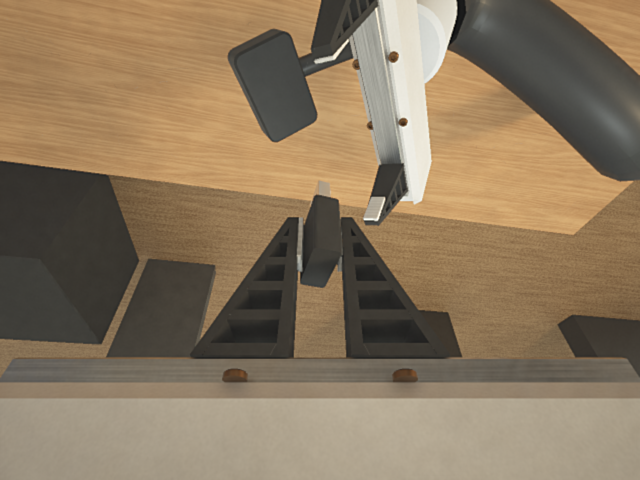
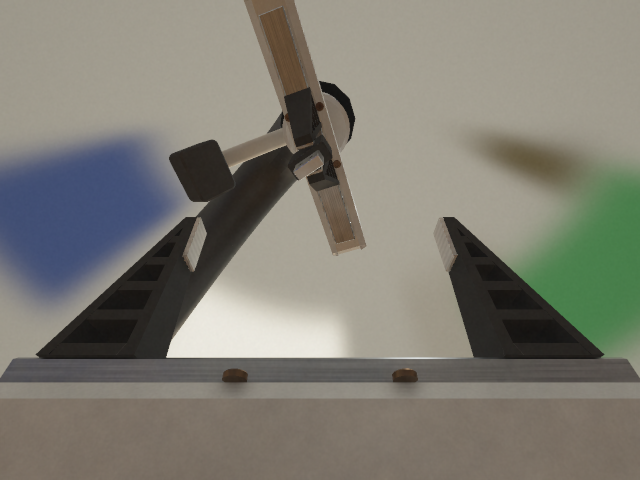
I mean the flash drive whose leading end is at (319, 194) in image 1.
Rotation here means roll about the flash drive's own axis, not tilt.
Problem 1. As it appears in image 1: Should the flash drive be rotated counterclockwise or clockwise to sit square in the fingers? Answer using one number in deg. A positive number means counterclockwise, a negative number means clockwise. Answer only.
15.8
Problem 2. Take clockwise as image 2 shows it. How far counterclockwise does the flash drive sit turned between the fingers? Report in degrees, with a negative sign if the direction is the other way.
15.8
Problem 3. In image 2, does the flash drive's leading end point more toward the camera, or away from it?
Toward
